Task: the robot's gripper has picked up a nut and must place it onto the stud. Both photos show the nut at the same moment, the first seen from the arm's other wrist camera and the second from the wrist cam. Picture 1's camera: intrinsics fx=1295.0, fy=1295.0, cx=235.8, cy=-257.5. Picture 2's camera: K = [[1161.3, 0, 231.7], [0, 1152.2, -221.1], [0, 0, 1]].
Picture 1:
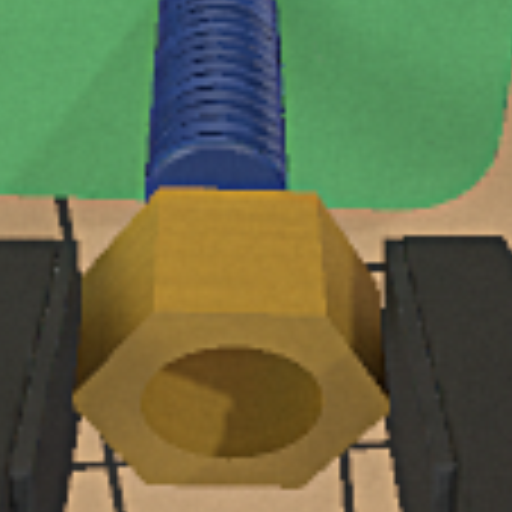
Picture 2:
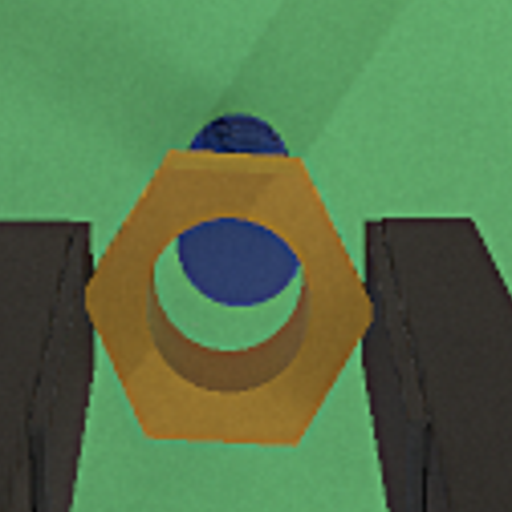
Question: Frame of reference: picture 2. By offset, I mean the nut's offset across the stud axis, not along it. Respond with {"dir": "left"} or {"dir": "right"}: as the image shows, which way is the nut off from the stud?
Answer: {"dir": "left"}
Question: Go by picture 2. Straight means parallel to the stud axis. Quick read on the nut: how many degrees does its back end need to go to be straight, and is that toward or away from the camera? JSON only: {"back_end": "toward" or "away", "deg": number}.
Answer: {"back_end": "away", "deg": 6}
